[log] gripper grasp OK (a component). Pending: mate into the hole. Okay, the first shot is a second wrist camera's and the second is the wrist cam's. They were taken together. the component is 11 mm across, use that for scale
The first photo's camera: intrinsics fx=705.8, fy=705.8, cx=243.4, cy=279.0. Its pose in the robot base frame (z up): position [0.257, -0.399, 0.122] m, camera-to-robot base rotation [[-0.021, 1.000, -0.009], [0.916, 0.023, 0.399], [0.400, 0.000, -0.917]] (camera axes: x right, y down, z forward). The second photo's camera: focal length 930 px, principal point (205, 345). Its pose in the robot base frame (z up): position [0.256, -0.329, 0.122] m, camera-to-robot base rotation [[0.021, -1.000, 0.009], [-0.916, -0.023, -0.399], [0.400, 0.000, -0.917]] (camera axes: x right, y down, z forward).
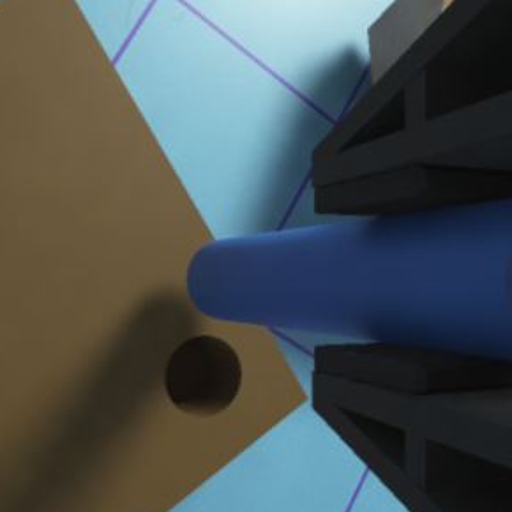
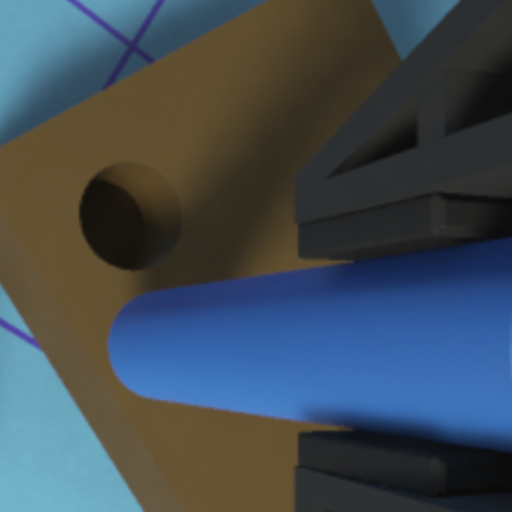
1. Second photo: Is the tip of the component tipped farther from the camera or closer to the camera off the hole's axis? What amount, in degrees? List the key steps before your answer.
Tip at (154, 345)
50 mm back along its center line: (473, 345)
If it were straight, that would be at (473, 345)
The difference has a component of 0.0 px closer to the camera
At about 14.79 px/mm, that's 0.0 / 14.79 = 0.0 mm
Its back end leans asin(0.0 / 50) = 0° that way
=> 0 degrees

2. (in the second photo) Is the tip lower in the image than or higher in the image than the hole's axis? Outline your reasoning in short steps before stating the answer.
Tip at (154, 345), hole at (131, 216)
Gap along the axis ≈ 6.9 mm
Pushed straight in, it lands at (132, 345)
Its miss has a component of 126.6 px down in the image
Scale that way ≈ 9.05 px/mm
Offset = 126.6 / 9.05 = 14.0 mm
=> Lower
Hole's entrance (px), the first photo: (204, 376)
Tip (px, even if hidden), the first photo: (220, 279)
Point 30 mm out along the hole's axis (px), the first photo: (300, 411)
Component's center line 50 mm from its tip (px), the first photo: (471, 279)
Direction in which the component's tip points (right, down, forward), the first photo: [-0.40, 0.00, 0.92]
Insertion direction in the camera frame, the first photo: [-0.40, 0.00, 0.92]
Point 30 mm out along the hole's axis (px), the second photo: (252, 169)
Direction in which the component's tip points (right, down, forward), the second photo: [-0.40, 0.00, 0.92]
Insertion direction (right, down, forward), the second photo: [-0.40, 0.00, 0.92]
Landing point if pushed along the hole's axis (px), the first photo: (203, 279)
